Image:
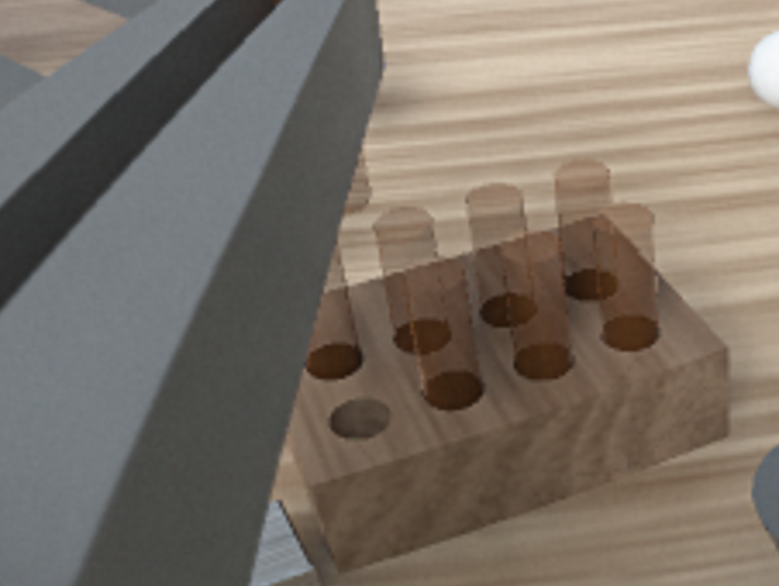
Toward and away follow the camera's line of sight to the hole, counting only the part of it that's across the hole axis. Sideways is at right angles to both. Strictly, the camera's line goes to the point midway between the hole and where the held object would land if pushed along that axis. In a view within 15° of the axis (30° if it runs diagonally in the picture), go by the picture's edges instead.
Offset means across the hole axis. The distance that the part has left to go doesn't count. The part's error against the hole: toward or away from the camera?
Away

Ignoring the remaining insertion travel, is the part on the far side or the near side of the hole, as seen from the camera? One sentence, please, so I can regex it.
It is on the far side.

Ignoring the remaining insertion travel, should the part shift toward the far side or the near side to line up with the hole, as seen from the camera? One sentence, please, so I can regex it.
It should shift toward the near side.

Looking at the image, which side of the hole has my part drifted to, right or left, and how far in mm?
Right, 4.0 mm

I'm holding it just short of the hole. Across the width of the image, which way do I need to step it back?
To the left.
